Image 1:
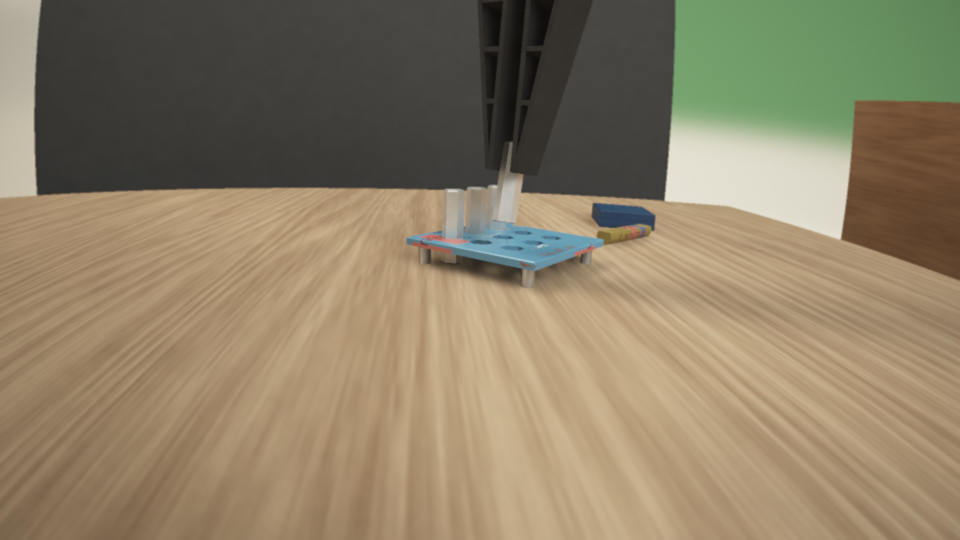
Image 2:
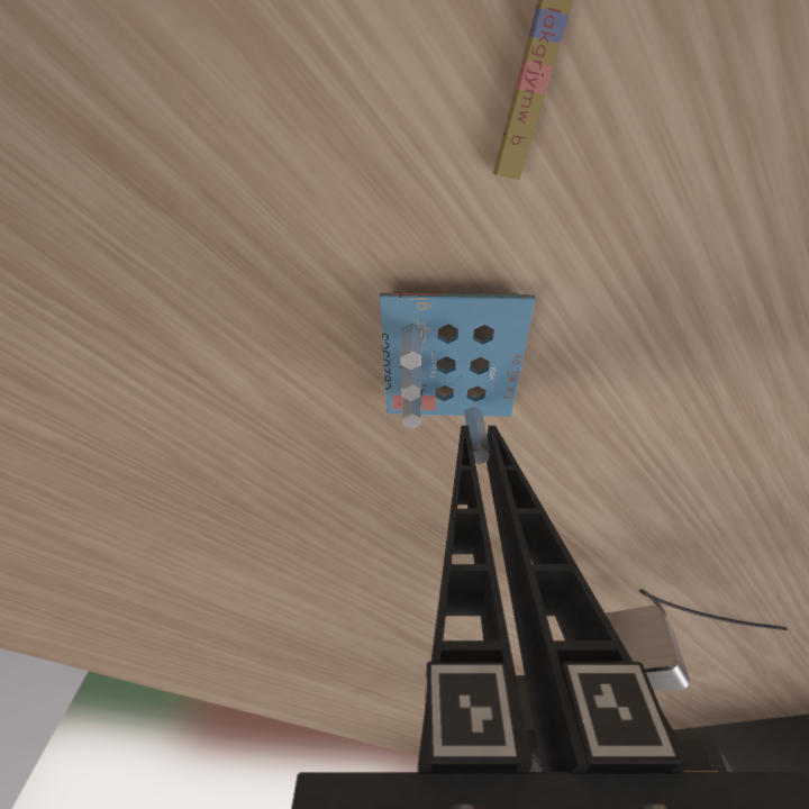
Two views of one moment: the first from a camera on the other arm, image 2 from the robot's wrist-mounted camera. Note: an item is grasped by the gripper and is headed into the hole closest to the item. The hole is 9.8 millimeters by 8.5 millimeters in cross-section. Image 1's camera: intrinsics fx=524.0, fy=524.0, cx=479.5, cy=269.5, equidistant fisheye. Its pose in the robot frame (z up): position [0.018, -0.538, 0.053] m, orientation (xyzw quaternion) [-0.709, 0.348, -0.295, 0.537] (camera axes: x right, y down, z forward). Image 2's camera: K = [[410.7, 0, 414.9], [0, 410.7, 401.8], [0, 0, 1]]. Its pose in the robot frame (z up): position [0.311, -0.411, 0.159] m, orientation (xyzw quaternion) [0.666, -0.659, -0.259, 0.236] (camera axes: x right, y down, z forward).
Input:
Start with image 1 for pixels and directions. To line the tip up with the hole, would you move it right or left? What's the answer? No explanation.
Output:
Right

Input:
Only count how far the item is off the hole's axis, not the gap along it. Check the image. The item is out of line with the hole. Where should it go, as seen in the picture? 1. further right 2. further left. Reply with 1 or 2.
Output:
1

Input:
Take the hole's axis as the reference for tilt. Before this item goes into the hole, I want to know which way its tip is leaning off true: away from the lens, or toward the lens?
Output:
Toward the lens

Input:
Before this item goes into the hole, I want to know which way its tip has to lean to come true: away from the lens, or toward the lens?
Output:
Away from the lens

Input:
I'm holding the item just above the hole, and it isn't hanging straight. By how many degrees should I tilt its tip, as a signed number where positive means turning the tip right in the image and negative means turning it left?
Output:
6°

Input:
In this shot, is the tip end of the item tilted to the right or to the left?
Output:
It's tilted to the left.

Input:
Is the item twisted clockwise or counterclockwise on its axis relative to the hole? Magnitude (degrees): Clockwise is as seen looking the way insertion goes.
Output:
0°

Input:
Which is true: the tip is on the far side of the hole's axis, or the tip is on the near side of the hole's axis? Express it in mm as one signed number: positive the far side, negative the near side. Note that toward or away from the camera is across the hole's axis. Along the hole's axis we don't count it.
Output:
-1.8

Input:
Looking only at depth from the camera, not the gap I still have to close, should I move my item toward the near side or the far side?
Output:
Toward the far side.
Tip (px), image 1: [503, 222]
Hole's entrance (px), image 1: [512, 248]
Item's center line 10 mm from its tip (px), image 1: [507, 196]
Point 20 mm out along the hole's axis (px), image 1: [515, 196]
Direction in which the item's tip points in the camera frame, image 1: [-0.16, 0.98, 0.12]
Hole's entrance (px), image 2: [476, 394]
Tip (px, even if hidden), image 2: [472, 414]
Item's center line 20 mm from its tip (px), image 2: [477, 440]
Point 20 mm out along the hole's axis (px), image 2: [479, 423]
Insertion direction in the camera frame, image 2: [0.03, -0.66, 0.75]
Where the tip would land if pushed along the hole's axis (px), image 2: [470, 399]
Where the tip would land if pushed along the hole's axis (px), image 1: [502, 248]
